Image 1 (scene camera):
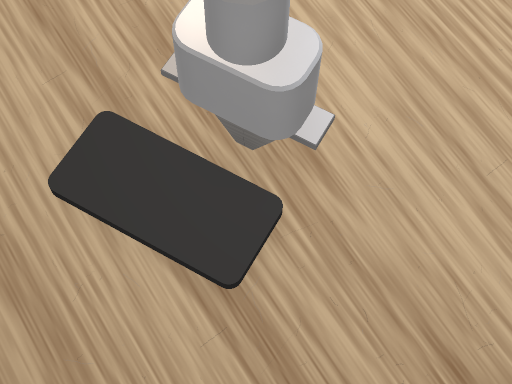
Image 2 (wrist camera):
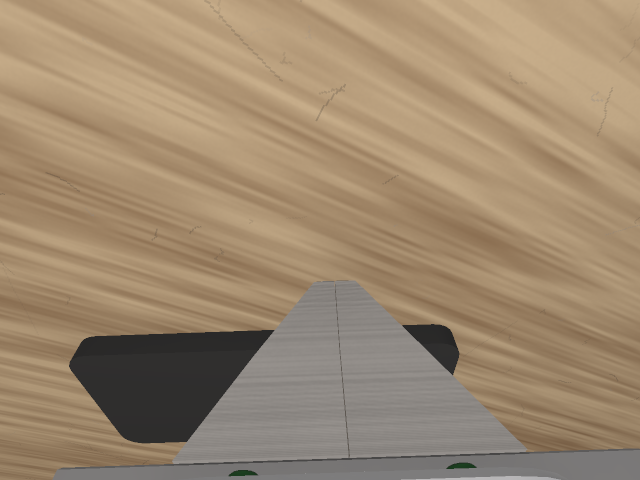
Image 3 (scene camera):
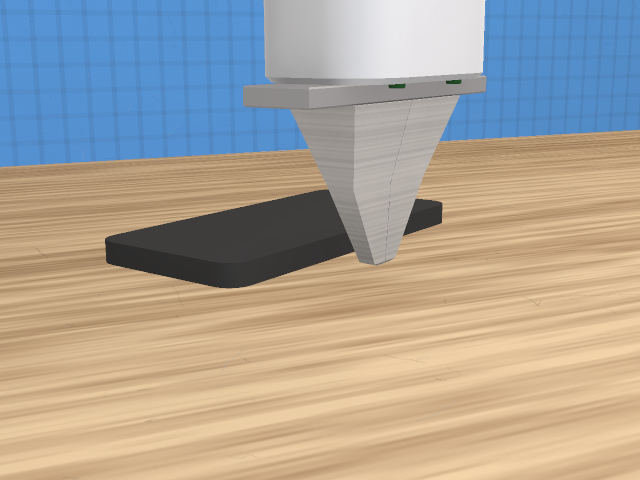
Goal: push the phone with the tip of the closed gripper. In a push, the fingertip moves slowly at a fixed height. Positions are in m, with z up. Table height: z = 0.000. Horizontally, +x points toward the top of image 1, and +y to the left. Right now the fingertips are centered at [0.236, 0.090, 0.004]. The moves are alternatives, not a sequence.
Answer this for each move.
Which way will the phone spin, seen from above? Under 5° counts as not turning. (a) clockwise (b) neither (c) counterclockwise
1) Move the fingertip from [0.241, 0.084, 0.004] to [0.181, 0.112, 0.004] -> a
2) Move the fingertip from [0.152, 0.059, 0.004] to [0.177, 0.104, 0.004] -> b
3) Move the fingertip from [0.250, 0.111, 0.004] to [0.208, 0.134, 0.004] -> b
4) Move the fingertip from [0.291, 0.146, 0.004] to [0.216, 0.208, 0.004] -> c
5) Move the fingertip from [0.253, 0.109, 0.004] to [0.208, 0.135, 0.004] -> b
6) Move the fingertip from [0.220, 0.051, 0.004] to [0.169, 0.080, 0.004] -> a
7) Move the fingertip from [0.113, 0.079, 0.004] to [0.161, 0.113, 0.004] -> b
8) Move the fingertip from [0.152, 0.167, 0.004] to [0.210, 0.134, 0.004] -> b
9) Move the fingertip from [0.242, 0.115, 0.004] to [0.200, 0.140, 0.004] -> b
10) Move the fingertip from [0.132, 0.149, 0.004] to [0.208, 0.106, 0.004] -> c
